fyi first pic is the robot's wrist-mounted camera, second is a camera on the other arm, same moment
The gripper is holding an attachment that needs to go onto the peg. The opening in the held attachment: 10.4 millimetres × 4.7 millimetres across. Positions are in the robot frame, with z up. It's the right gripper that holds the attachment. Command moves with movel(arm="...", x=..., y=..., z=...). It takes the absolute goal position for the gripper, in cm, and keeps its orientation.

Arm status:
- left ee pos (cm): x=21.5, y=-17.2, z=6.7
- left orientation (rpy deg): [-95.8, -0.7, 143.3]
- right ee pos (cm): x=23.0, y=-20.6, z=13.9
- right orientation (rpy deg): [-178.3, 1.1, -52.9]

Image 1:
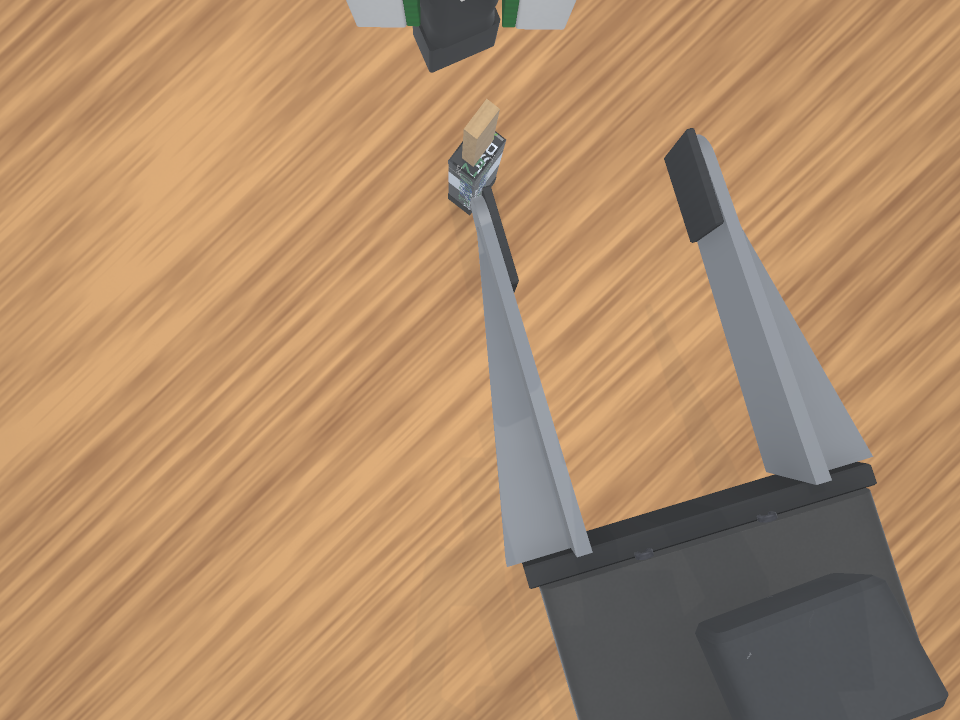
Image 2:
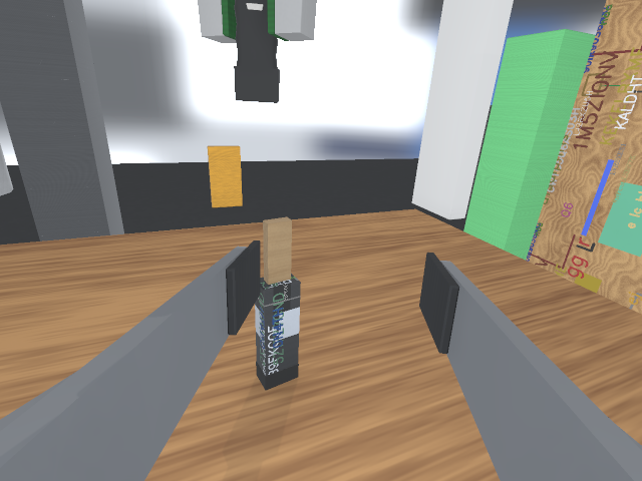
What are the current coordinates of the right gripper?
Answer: x=23.0, y=-20.6, z=13.9
